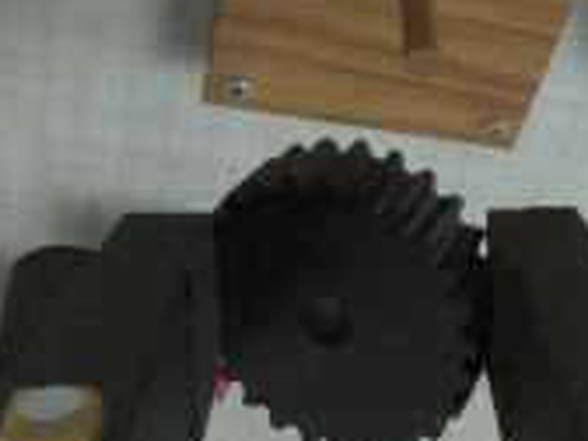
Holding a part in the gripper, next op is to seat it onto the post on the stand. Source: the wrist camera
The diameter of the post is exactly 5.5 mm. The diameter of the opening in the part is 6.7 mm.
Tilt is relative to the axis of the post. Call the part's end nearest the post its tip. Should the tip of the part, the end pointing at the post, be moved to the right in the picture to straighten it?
No

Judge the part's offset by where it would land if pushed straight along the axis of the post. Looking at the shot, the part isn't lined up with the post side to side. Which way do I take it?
Right

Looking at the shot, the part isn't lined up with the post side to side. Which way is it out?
Left

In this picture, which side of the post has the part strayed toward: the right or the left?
It has strayed toward the left.

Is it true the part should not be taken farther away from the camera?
Yes

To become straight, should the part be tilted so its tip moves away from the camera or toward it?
It should be tilted so its tip moves toward the camera.

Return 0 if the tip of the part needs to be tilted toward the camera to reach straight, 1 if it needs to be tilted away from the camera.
0

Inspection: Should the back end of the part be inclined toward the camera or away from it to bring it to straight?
The back end should be inclined 21° away from the camera.
